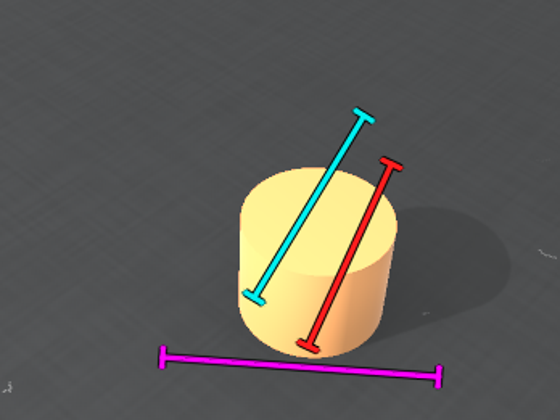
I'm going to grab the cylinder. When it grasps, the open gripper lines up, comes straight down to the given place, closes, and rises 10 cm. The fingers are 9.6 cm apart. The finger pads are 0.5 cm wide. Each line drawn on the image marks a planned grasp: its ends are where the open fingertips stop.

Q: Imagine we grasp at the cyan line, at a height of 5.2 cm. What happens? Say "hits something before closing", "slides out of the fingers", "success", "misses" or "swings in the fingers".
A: misses
